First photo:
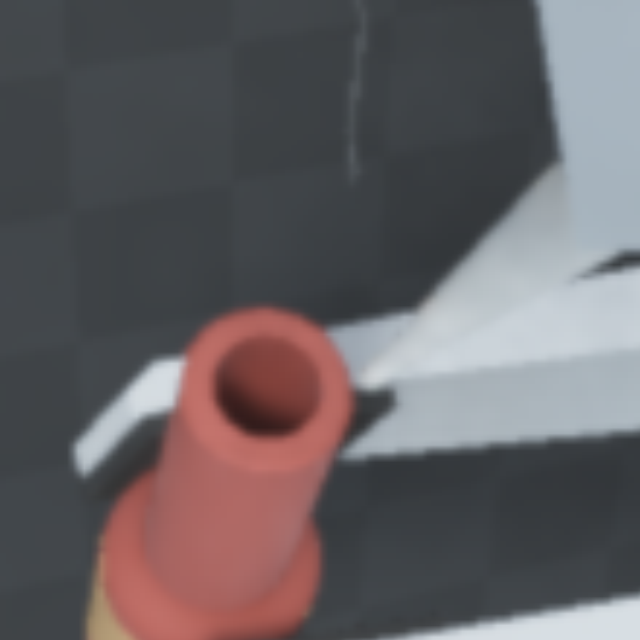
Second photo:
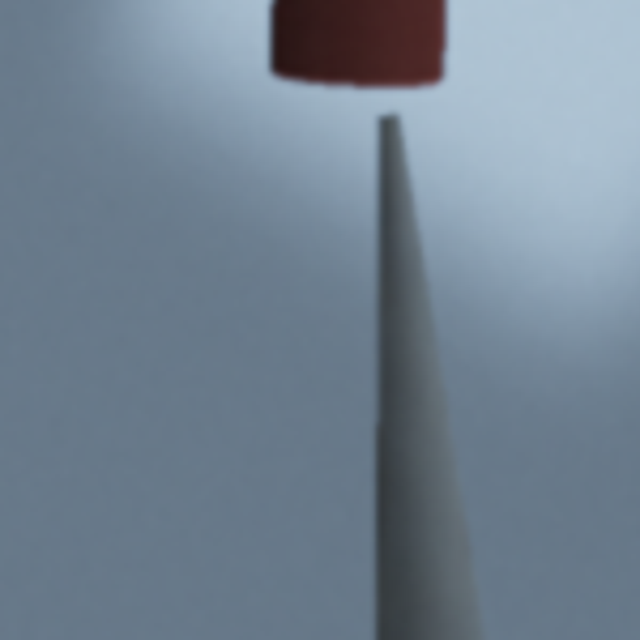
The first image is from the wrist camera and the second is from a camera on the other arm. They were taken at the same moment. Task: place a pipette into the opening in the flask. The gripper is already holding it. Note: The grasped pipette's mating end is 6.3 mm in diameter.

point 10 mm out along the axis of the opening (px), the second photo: [351, 248]
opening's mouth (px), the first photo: [267, 387]
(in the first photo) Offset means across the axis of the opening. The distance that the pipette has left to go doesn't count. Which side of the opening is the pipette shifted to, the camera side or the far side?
The far side, 2 mm.
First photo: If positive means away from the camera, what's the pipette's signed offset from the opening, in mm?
+2 mm
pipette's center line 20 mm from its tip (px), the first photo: [524, 257]
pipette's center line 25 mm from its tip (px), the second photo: [426, 592]
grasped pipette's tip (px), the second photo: [389, 115]
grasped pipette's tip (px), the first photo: [369, 377]
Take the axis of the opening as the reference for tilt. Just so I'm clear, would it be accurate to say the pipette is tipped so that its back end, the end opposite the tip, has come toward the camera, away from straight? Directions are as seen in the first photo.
No
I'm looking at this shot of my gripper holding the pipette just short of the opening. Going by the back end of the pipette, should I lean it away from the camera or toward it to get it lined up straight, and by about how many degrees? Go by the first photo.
Toward the camera, 6°
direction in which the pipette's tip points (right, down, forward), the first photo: [-0.46, 0.29, 0.84]
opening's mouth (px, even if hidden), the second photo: [356, 79]
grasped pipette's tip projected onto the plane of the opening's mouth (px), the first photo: [366, 385]
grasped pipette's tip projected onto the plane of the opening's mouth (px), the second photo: [390, 91]
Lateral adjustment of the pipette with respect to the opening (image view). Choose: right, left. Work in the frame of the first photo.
Left
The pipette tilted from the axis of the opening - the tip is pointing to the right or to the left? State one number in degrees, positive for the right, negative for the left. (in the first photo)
-15
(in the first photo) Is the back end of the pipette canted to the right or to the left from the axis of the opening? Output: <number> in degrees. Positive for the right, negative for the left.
15
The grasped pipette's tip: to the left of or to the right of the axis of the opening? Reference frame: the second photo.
right
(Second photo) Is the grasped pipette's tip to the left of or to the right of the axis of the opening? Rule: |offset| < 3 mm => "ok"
ok
